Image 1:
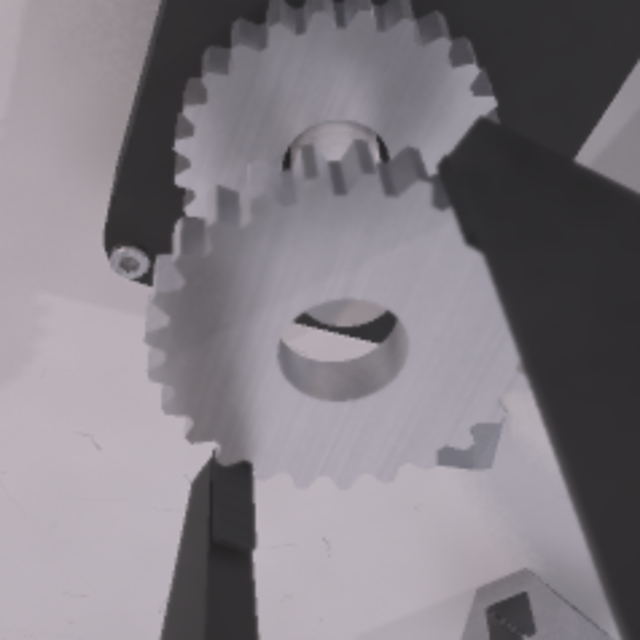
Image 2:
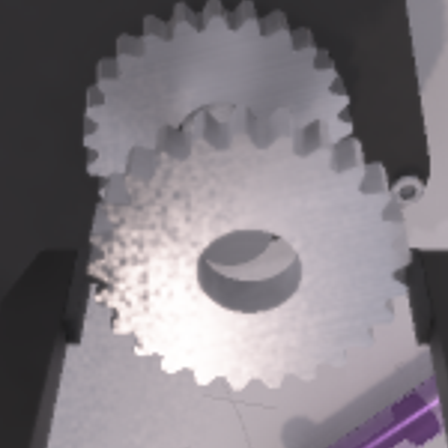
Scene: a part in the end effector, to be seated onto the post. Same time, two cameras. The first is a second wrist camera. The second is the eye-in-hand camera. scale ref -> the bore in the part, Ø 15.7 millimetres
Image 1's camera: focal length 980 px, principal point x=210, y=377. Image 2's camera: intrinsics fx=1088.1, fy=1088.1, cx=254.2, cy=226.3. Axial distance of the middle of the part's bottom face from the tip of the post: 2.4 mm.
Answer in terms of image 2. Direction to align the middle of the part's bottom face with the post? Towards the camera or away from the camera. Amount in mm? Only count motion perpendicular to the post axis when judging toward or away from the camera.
towards, 0.4 mm
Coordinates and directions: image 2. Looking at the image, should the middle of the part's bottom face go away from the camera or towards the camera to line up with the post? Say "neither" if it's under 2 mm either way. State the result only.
neither
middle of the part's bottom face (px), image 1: x=336, y=313
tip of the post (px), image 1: x=347, y=288
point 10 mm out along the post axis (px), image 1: x=352, y=342
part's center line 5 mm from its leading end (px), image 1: x=340, y=337
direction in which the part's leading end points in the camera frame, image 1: [0.00, -0.64, 0.77]
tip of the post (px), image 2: x=231, y=232
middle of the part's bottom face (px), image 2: x=249, y=240
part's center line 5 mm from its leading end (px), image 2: x=249, y=260
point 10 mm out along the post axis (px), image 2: x=237, y=271
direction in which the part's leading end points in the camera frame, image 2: [0.00, -0.58, 0.82]
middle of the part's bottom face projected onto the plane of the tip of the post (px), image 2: x=248, y=232
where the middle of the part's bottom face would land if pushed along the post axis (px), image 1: x=335, y=301
